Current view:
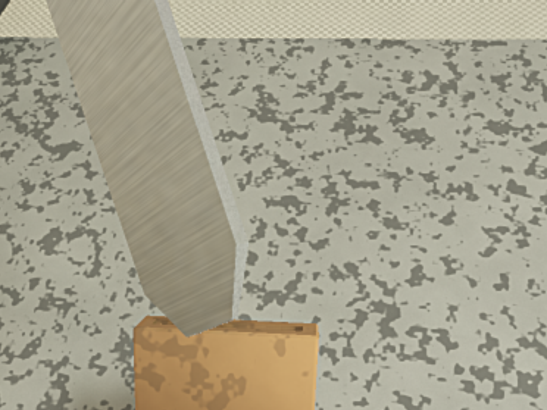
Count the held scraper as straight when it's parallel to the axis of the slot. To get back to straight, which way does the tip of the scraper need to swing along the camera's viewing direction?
Away from the camera

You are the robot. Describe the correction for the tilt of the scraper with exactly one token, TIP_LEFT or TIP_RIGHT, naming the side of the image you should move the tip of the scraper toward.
TIP_LEFT

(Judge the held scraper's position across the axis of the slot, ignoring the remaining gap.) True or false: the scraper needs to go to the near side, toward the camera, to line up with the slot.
False

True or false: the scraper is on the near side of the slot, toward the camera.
True

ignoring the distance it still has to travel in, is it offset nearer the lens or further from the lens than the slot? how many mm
nearer the lens, 12.4 mm

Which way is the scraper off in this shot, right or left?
It's off to the left.
